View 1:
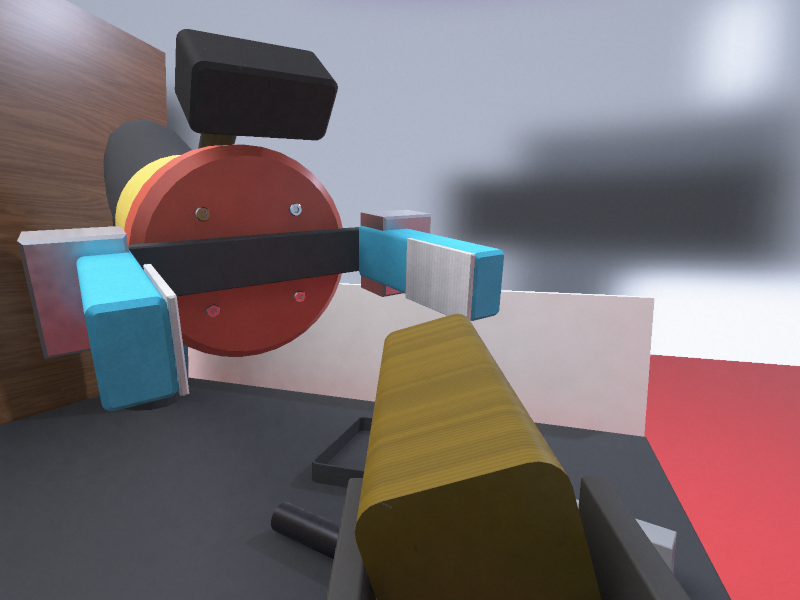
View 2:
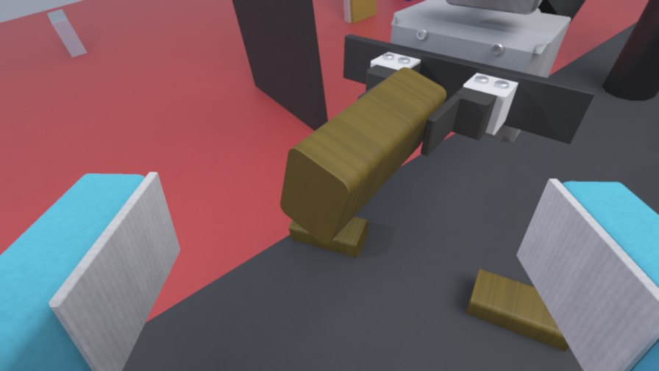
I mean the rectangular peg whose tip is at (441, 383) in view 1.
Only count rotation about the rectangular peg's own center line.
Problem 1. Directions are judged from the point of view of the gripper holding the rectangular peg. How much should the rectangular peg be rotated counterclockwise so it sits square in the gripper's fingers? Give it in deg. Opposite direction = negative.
-16

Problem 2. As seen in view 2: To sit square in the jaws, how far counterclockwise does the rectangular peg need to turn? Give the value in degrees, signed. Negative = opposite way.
16

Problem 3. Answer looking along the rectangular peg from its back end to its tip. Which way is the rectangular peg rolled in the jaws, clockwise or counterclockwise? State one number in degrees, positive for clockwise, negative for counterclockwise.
-16

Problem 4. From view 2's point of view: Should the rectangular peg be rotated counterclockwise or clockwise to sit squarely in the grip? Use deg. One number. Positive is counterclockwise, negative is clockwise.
16
